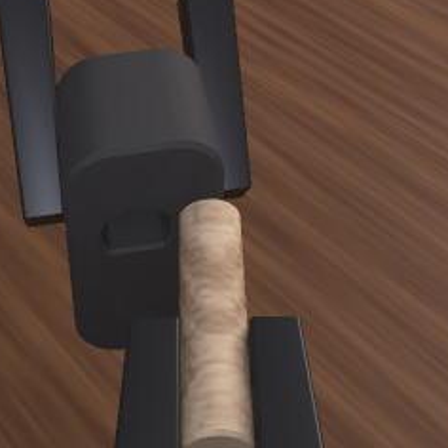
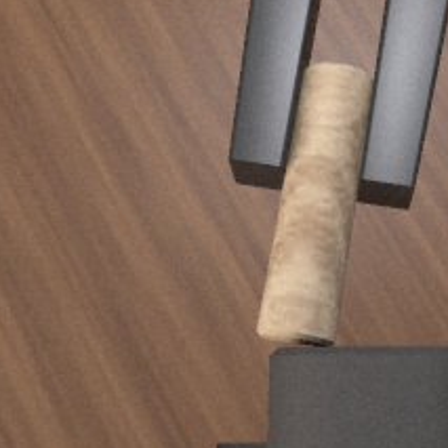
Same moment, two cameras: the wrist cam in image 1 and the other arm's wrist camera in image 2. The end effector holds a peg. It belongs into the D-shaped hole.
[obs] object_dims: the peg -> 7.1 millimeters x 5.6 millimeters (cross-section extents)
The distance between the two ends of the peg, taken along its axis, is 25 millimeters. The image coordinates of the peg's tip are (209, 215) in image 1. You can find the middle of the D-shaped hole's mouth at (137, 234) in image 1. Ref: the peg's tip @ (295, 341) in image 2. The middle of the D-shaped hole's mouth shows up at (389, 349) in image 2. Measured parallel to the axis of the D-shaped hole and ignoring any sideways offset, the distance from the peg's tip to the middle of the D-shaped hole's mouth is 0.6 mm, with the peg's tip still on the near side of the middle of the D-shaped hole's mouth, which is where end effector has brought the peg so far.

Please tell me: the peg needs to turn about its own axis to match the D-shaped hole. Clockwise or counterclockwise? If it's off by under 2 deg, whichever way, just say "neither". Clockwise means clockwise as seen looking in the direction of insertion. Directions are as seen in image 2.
counterclockwise
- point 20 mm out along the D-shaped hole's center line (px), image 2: (386, 131)
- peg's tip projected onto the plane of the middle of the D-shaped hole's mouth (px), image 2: (295, 349)
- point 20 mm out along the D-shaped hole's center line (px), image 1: (161, 402)
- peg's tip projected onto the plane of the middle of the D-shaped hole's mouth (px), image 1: (208, 211)
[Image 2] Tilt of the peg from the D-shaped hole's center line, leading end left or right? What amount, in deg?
9 deg left
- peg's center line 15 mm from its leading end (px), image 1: (214, 342)
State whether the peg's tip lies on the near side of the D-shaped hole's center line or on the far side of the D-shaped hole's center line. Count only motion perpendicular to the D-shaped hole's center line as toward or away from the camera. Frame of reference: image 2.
near side
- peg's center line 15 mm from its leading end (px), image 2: (322, 176)
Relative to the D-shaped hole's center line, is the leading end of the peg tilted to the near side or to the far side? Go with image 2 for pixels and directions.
near side
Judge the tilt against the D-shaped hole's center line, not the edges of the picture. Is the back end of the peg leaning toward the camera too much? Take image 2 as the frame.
No
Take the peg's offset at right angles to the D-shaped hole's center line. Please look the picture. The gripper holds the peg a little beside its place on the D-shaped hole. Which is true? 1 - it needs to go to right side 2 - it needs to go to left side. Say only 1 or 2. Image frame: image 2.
1
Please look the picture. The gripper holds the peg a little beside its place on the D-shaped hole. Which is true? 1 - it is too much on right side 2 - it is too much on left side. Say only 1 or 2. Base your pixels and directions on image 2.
2
